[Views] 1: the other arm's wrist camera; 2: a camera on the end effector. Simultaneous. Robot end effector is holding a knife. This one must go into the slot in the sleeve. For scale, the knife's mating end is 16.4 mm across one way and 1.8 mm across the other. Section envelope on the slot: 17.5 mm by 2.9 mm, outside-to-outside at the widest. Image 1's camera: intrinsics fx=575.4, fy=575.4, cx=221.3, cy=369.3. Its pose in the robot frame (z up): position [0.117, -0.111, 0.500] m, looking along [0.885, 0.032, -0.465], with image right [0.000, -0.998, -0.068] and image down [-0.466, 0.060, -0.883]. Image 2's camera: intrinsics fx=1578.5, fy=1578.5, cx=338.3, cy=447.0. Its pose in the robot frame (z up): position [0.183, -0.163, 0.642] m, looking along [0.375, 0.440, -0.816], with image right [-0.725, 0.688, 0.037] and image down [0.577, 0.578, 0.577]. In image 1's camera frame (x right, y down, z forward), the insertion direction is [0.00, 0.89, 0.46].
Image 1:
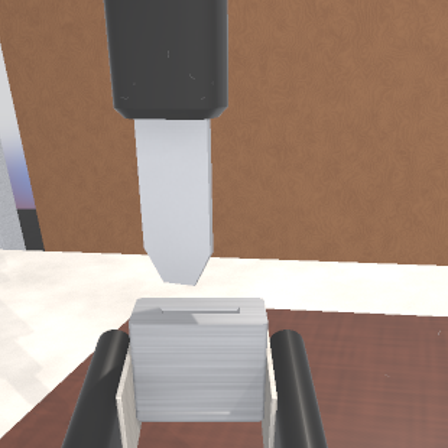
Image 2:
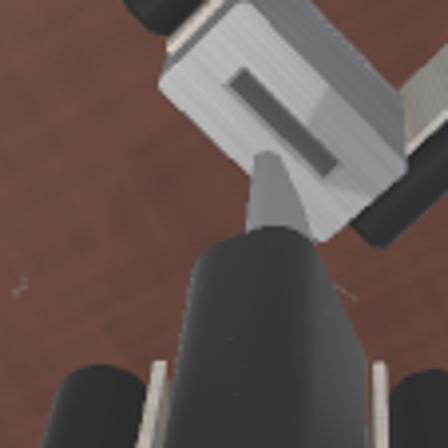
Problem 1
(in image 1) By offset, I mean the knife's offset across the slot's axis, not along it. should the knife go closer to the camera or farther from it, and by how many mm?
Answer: closer to the camera, 4 mm

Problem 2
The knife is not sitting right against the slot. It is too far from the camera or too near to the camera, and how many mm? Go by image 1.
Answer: Too far from the camera, by 4 mm.

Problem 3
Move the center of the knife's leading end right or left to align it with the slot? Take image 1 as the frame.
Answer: Right

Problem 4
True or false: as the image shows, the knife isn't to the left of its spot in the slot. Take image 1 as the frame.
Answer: False

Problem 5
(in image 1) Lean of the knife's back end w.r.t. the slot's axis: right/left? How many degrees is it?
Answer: Left, 1°

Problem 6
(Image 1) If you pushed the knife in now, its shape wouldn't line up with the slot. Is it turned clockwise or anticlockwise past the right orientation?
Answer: It's turned clockwise past it.

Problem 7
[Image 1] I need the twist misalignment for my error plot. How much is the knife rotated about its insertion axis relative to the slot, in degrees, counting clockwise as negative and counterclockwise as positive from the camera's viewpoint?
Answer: -21°
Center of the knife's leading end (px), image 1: (179, 283)
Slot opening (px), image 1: (199, 310)
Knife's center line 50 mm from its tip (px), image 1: (167, 34)
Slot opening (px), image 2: (284, 126)
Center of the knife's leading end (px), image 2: (289, 183)
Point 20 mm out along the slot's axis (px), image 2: (277, 188)
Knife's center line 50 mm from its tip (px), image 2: (276, 382)
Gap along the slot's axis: 5 mm
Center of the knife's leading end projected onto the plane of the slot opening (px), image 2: (290, 167)
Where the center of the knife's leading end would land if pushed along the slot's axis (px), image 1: (180, 305)

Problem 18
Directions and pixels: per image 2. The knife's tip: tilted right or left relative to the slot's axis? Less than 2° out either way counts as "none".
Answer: none
